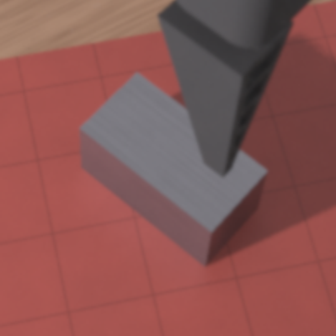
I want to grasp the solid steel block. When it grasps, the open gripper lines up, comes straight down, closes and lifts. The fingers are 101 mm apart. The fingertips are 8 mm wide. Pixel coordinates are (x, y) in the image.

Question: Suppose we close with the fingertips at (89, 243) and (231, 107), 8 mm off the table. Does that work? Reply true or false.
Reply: true
